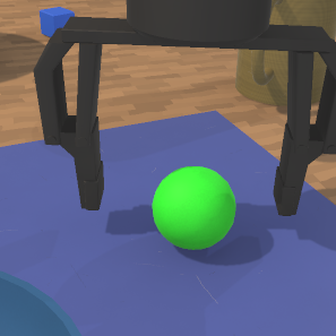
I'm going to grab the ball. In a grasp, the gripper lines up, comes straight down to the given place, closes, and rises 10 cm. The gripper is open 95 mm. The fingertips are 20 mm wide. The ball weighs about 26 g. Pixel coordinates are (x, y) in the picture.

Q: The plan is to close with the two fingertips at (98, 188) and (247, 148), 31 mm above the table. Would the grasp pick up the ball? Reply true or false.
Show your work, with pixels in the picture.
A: Way in: clear.
The fingers overlap it by 5 mm from their tips.
They only catch its edge, so the first finger pushes it aside.
Answer: false
